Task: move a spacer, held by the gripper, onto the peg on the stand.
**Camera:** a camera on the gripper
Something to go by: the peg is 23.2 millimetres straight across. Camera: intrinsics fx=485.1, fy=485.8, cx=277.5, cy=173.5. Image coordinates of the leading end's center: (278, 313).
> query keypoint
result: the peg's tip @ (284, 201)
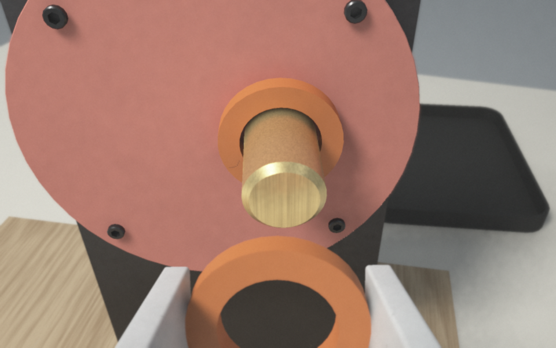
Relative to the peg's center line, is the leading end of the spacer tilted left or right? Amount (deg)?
Right, 2°

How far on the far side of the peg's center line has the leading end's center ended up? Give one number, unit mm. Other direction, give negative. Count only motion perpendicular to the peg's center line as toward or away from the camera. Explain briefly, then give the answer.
Leading end at (278, 313), peg at (284, 201)
Gap along the axis ≈ 31.3 mm
Pushed straight on, it lands at (274, 219)
Its miss has a component of 18.0 px to the far side
Scale that way ≈ 2.78 px/mm
Offset = 18.0 / 2.78 = 6.5 mm
=> 6.5

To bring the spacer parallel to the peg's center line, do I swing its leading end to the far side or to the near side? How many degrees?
Near side, 16°

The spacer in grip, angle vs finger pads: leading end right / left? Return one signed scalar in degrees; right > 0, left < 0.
1
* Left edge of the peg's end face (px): (248, 203)
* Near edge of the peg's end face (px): (283, 172)
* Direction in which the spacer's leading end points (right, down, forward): [0.02, -0.35, 0.94]
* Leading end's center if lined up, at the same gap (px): (290, 294)
